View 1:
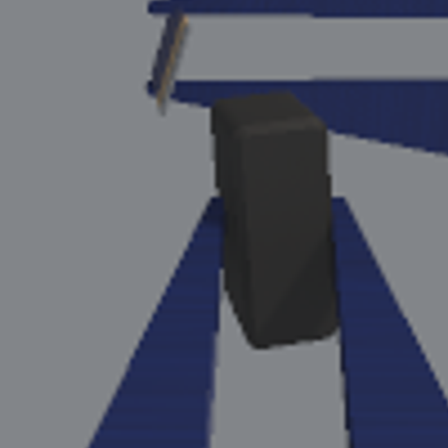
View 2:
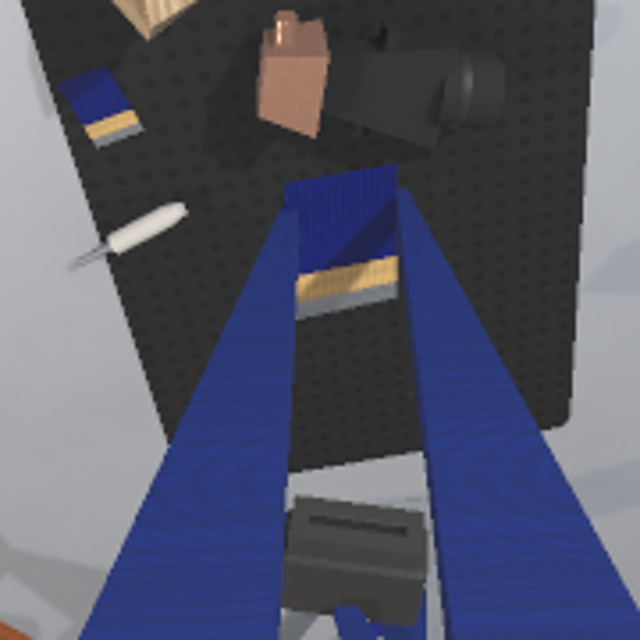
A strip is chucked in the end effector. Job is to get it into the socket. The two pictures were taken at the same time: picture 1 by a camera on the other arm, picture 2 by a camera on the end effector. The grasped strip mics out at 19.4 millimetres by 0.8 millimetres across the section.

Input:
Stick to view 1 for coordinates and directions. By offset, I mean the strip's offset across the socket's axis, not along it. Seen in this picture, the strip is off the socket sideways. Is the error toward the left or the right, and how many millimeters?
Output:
Toward the left, 4.6 mm

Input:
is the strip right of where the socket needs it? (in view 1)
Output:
no

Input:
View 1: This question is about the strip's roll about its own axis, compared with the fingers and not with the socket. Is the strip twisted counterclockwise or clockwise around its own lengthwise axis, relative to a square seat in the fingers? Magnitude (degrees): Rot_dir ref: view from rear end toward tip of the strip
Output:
counterclockwise, 14°

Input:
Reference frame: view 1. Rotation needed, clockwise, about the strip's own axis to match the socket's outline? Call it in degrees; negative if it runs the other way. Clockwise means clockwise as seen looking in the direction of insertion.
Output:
21

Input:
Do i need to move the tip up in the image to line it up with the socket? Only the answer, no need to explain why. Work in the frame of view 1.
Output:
no

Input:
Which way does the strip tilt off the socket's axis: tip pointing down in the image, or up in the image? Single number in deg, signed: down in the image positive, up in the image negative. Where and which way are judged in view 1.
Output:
6

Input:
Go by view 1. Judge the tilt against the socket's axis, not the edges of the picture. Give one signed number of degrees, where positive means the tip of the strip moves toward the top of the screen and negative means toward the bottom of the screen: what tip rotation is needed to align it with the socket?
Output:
6
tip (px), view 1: (175, 73)
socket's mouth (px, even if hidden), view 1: (252, 186)
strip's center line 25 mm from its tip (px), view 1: (165, 40)
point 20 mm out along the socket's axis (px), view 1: (229, 152)
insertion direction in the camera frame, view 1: [0.21, 0.20, -0.96]
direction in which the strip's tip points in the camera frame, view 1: [0.18, 0.31, -0.93]
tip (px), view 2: (346, 307)
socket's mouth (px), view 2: (357, 524)
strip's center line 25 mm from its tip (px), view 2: (341, 198)
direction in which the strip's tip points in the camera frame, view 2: [0.02, 0.87, 0.50]
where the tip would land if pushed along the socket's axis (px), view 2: (324, 502)
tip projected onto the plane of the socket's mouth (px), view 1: (222, 141)

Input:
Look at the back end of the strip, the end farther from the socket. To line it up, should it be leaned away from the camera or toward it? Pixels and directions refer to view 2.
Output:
Away

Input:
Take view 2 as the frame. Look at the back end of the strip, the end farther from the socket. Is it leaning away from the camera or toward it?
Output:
Toward it

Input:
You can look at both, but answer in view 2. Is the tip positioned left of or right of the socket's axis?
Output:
left

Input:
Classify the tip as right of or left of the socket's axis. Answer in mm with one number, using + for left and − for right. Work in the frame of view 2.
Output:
7.8
